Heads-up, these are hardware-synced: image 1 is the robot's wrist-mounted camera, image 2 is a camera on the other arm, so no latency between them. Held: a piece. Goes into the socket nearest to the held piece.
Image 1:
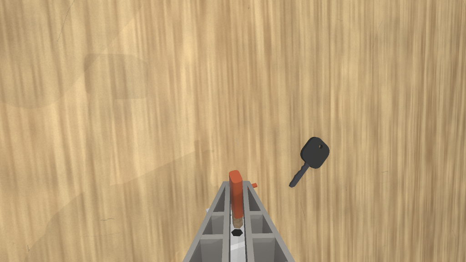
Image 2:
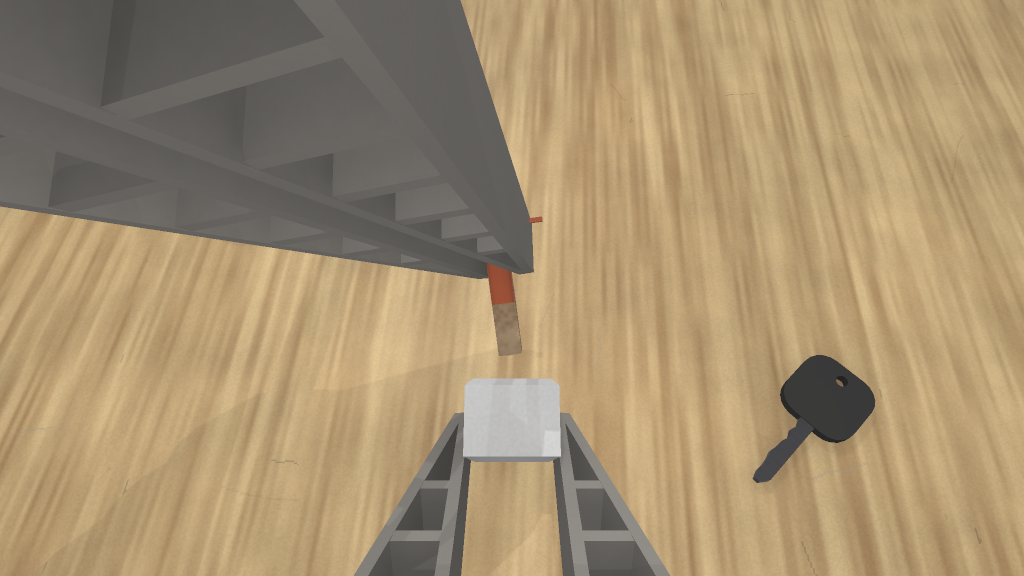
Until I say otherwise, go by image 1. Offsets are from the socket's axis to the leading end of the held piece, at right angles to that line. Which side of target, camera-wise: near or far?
Near.

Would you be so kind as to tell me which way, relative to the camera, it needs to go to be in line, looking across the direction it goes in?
Away from the camera

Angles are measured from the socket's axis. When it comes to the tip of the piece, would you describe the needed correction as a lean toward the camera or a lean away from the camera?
Toward
